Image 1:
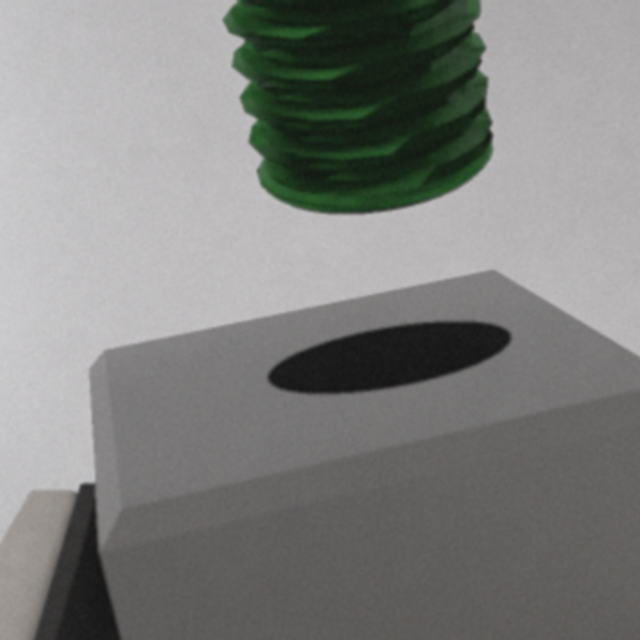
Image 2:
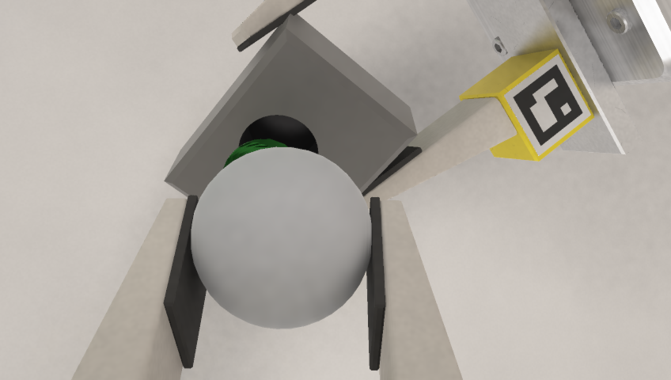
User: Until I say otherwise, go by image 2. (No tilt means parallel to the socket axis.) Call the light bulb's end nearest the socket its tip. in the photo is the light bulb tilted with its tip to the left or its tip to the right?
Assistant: left
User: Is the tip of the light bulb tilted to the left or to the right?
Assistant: The tip is tilted to the left.
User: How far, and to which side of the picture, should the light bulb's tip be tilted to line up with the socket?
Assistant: 9° to the right
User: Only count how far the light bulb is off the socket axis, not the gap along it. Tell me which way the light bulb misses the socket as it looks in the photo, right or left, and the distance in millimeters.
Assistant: Left, 1.7 millimeters
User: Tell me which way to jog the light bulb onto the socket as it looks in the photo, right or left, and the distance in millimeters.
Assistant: Right, 1.7 millimeters
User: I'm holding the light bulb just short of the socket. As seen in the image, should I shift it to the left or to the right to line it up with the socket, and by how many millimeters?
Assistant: To the right, 1.7 mm
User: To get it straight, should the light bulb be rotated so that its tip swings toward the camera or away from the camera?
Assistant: Toward the camera
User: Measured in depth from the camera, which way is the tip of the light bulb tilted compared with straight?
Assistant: Away from the camera
